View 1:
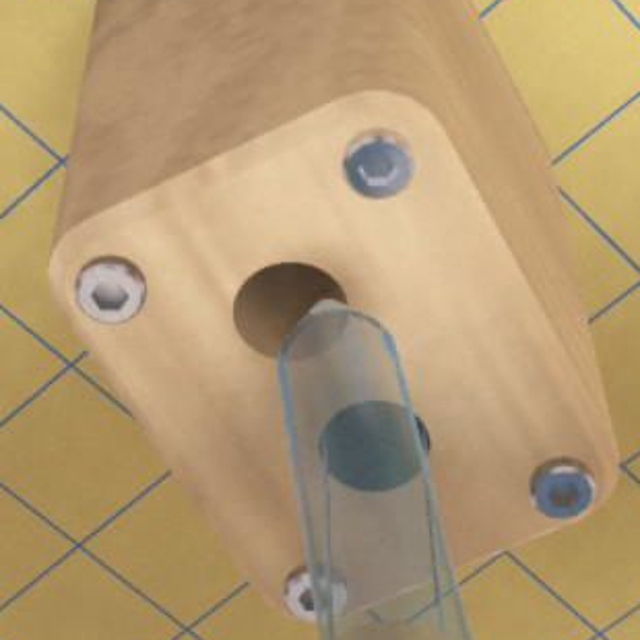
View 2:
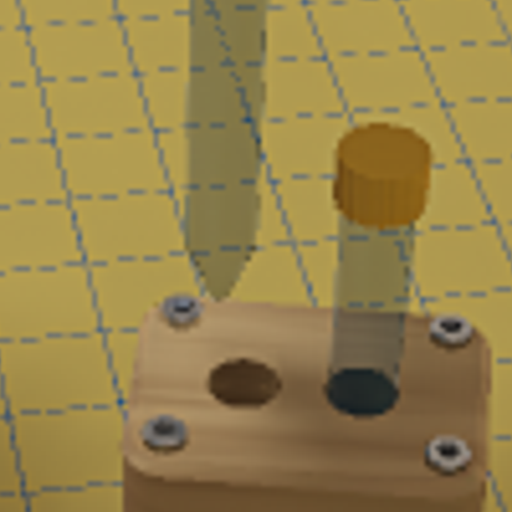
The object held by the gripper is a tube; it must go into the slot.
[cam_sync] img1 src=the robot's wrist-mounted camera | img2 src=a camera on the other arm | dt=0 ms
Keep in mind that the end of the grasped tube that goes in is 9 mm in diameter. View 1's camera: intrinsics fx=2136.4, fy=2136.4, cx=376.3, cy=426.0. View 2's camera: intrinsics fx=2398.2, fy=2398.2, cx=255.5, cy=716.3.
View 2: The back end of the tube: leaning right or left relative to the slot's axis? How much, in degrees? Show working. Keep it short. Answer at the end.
Leading end at [218, 296]
30 mm back along its center line: [226, 81]
If it were straight, that would be at [225, 94]
The difference has a component of 0.2 px right
At about 8.48 px/mm, that's 0.2 / 8.48 = 0.0 mm
Its back end leans asin(0.0 / 30) = 0° that way
Answer: 0°
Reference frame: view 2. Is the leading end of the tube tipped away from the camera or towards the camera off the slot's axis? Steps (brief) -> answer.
Leading end at [218, 296]
30 mm back along its center line: [226, 81]
If it were straight, that would be at [225, 94]
The difference has a component of 13.8 px away from the camera
At about 4.9 px/mm, that's 13.8 / 4.9 = 2.8 mm
Its back end leans asin(2.8 / 30) = 5° that way, so its leading end points towards the camera
Answer: towards
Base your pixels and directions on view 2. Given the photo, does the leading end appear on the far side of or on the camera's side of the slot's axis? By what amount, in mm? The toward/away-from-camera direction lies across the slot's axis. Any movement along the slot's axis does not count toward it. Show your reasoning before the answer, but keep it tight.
View 2: leading end at [218, 296], slot at [243, 383]
View 1: leading end at [327, 311], slot at [290, 312]
Let g be the gap along the axis, d the offset away from view 2's camera, and s the offset to the right in view 2
s ≈ -3.6 mm
In view 2 it looks 10.9 mm out along the axis: 0.76 g + 0.65 d + 0.01 s = 10.9
In view 1 it looks 0.0 mm out along the axis: 0.52 g - 0.44 d + 0.74 s = 0.0
Solving: g = 9.7 mm, d = 5.4 mm
Answer: far side, 5.4 mm
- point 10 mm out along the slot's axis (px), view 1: [291, 378]
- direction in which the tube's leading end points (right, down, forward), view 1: [-0.12, -0.52, 0.85]
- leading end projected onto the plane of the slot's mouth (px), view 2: [216, 355]
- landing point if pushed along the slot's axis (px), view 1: [325, 249]
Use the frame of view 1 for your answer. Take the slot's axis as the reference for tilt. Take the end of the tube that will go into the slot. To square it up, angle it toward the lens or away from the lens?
Toward the lens
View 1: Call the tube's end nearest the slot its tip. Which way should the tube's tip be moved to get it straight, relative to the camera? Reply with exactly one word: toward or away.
toward
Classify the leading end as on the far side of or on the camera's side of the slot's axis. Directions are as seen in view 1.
camera's side
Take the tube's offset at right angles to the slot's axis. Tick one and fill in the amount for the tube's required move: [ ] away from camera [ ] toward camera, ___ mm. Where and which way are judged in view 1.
Away from camera, 5.8 mm
